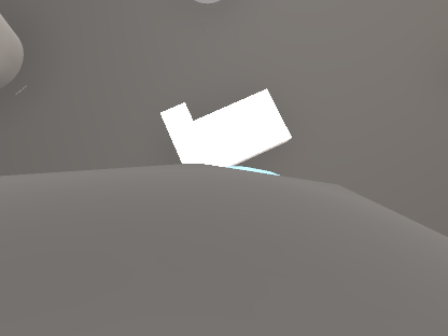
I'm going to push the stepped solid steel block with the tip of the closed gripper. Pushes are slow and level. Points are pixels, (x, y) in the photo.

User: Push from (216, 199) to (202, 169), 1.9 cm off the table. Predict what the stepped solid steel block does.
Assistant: It slides, and turns clockwise by about 15° (seen from above).
